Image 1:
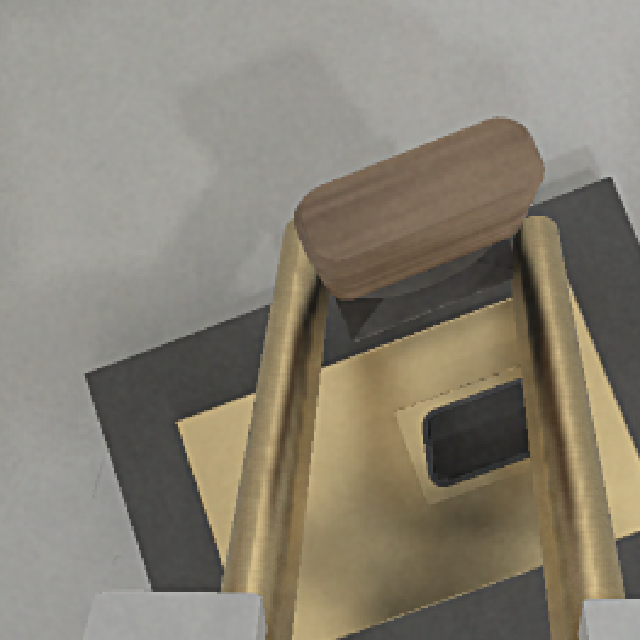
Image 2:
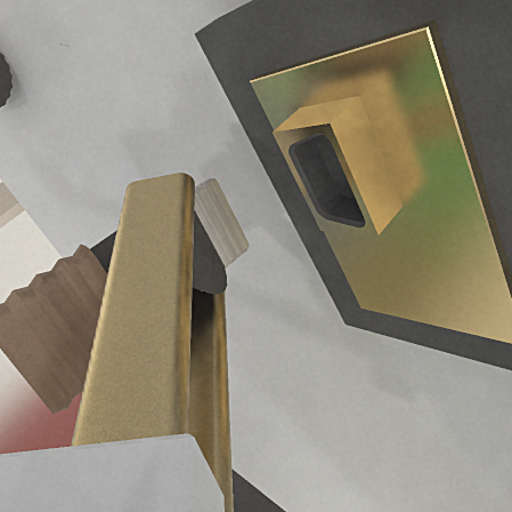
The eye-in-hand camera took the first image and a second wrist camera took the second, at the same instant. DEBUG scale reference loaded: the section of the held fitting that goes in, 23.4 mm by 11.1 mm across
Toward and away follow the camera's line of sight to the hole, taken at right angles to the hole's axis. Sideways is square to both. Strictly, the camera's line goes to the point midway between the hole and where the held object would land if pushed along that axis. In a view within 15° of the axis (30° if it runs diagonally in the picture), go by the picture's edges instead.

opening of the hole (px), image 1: (488, 430)
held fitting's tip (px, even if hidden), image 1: (419, 277)
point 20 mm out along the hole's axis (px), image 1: (489, 438)
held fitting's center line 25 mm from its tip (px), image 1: (419, 251)
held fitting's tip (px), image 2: (223, 212)
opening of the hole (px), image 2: (324, 183)
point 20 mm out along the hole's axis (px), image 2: (273, 235)
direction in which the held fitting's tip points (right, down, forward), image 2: [0.73, -0.56, 0.38]
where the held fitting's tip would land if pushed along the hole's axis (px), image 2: (247, 189)
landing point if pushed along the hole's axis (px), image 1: (423, 282)
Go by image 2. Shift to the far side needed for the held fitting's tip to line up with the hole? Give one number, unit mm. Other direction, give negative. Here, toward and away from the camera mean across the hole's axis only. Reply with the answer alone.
-27.2
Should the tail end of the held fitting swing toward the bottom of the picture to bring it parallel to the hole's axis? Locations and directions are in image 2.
yes
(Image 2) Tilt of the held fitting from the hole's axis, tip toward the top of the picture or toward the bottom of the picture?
down
